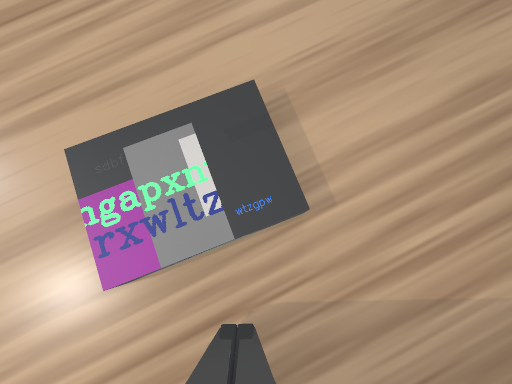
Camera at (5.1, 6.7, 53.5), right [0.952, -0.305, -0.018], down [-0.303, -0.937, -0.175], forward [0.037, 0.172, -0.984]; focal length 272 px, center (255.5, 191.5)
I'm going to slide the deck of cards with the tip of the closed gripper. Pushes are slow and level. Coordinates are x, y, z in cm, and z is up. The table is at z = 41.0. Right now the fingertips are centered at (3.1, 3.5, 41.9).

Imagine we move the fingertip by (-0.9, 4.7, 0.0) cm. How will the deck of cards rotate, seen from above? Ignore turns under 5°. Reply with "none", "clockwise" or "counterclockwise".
clockwise

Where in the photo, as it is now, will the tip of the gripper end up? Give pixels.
(184, 227)

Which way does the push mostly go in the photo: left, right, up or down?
up

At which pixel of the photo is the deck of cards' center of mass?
(189, 182)

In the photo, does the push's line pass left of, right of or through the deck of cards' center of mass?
Left of it

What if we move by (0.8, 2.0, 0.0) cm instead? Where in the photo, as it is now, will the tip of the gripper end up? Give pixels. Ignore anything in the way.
(242, 277)

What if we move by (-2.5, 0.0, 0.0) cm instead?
(176, 355)
